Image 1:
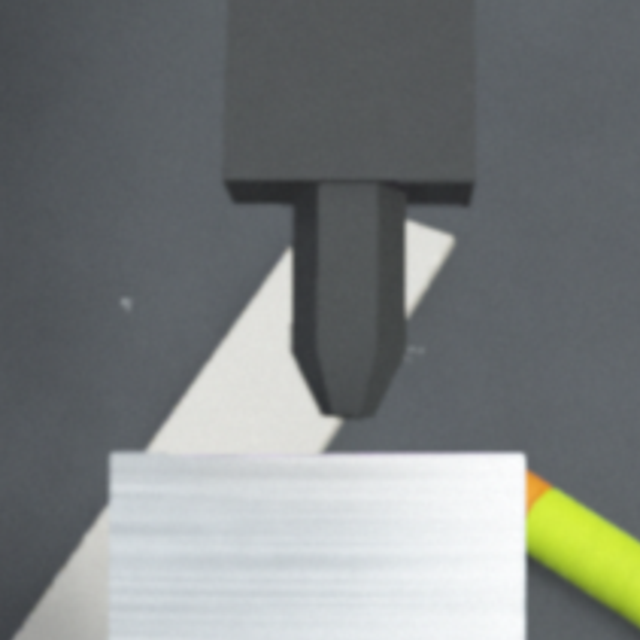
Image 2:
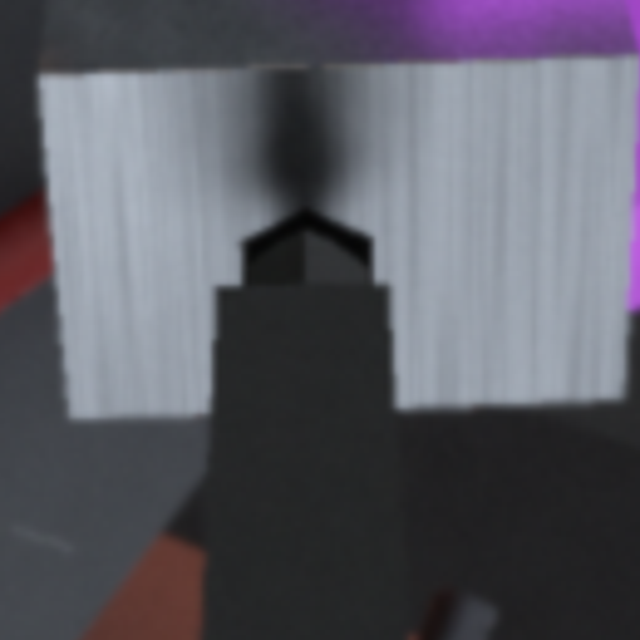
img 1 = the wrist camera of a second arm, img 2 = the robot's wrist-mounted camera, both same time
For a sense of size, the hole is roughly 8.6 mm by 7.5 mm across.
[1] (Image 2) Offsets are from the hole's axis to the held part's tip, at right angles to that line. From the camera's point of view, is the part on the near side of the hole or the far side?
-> The near side.
